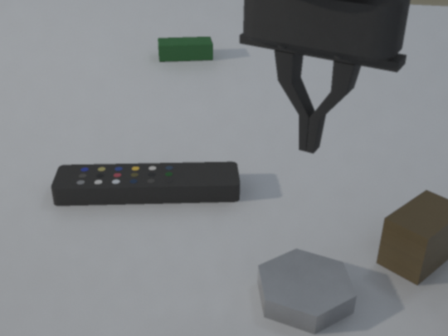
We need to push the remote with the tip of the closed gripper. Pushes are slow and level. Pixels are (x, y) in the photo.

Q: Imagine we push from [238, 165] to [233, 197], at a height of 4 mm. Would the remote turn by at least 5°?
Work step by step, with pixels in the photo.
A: In the photo, it goes mostly down.
The center of mass is at [148, 183].
The push's line passes right of the center of mass.
Pushing down, right of the center of mass, turns it clockwise.
Answer: Yes
